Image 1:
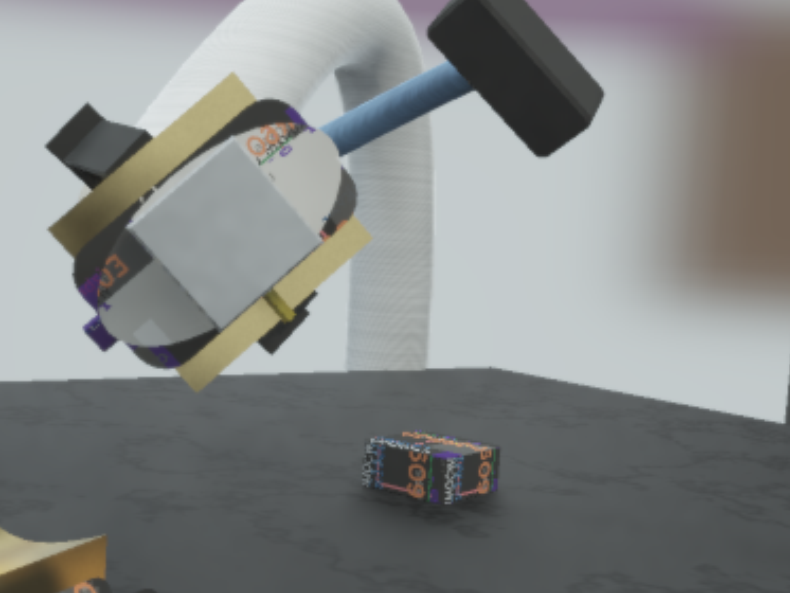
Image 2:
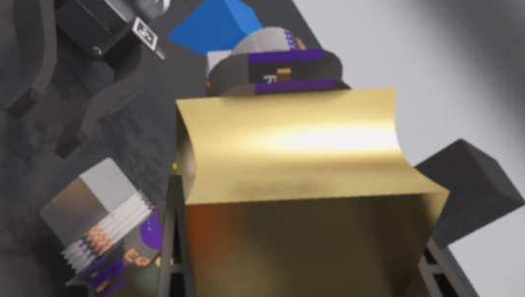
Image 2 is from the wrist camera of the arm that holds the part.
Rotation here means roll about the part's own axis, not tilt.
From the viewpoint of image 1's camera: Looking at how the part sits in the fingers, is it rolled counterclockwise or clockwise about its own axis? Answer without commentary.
clockwise
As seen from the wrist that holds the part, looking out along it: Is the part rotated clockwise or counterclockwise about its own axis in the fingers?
counterclockwise
